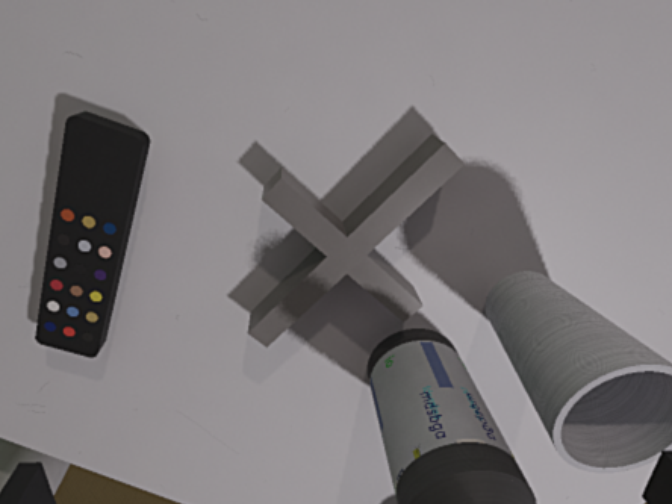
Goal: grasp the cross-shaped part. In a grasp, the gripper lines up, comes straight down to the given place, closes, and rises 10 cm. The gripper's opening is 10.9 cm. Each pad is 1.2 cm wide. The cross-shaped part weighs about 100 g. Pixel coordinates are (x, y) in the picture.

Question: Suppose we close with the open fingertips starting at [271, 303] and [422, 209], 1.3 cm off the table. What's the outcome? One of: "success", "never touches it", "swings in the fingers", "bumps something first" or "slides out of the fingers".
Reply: bumps something first
